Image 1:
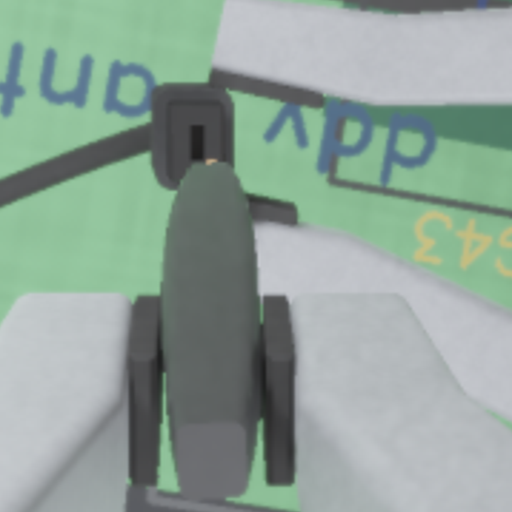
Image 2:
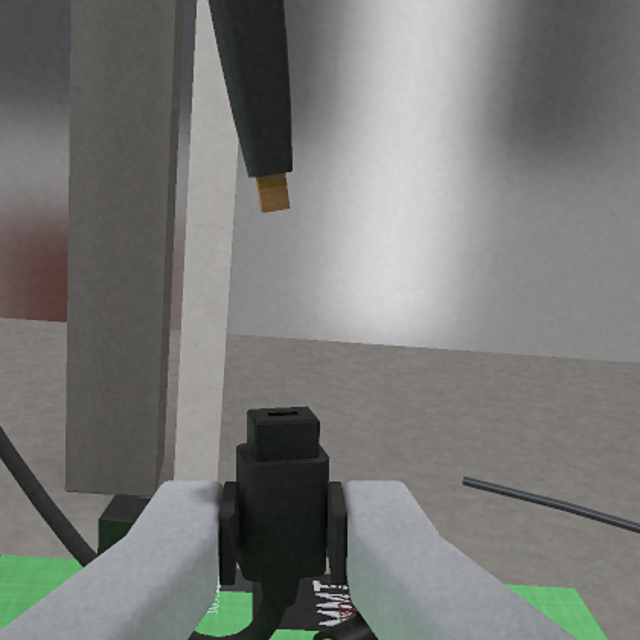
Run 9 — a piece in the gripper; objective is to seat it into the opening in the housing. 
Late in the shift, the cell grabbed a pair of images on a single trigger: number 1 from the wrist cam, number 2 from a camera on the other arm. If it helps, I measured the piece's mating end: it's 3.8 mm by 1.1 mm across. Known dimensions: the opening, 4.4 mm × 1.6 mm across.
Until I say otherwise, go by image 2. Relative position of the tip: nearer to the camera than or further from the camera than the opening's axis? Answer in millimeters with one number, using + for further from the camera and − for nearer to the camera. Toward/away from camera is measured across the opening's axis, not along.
-0.2

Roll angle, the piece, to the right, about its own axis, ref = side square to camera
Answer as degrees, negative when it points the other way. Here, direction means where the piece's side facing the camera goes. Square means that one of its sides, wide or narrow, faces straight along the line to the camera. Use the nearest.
+14

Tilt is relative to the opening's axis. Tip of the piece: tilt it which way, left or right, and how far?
9° to the left

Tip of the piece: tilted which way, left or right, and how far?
9° to the right

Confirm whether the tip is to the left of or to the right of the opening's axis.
left

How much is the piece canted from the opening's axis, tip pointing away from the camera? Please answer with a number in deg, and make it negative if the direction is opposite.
-2
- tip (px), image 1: [211, 177]
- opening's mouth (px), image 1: [197, 143]
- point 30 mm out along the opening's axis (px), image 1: [213, 163]
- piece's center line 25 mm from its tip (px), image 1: [211, 241]
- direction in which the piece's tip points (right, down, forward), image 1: [-0.02, -0.26, 0.97]
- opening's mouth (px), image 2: [283, 413]
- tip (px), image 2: [275, 210]
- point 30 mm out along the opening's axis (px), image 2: [286, 201]
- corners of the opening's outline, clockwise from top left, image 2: [266, 413], [296, 411], [299, 414], [269, 416]
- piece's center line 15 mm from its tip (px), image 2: [259, 95]
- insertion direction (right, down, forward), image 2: [-0.02, 0.95, 0.31]
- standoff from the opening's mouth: 28.8 mm
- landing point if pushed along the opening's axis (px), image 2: [272, 414]
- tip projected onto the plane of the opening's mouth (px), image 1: [196, 155]
